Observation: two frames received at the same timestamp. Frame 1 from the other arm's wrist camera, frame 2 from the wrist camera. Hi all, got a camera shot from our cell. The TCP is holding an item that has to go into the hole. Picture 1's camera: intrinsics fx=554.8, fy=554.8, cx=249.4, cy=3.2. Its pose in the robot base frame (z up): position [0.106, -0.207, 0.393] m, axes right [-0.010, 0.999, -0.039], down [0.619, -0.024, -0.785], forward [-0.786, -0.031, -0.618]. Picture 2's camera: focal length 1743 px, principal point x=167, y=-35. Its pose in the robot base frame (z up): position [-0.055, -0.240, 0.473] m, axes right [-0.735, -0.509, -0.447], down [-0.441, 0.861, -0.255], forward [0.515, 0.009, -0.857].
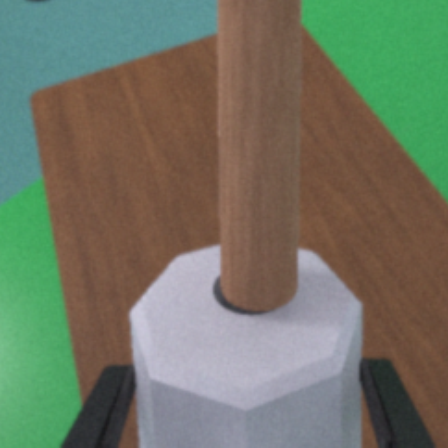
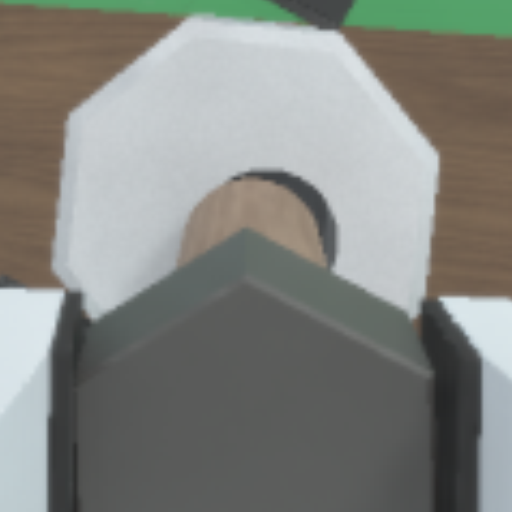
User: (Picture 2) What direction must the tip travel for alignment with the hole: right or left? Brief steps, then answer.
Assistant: Tip at x=250, y=248, hole at x=266, y=240
Gap along the axis ≈ 1.9 mm
Pushed straight in, it lands at x=250, y=246
Its miss has a component of 16.4 px left
Scale that way ≈ 7.3 px/mm
Offset = 16.4 / 7.3 = 2.2 mm
Final answer: right
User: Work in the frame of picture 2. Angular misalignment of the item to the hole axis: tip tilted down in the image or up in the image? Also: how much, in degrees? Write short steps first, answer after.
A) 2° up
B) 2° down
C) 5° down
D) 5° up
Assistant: Tip at x=250, y=248
50 mm back along its center line: x=251, y=330
If it were straight, that would be at x=254, y=317
The difference has a component of 13.0 px down in the image
At about 9.34 px/mm, that's 13.0 / 9.34 = 1.4 mm
Its back end leans asin(1.4 / 50) = 2° that way, so its tip points up in the image
Final answer: A
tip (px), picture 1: x=259, y=284
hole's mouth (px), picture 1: x=252, y=287
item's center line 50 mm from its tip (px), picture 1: x=259, y=87
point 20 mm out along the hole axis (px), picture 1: x=249, y=212
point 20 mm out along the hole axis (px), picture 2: x=269, y=263
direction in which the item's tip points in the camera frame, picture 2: [0.04, -0.02, 1.00]
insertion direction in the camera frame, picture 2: [0.04, 0.01, 1.00]
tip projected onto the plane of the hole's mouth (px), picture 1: x=259, y=291
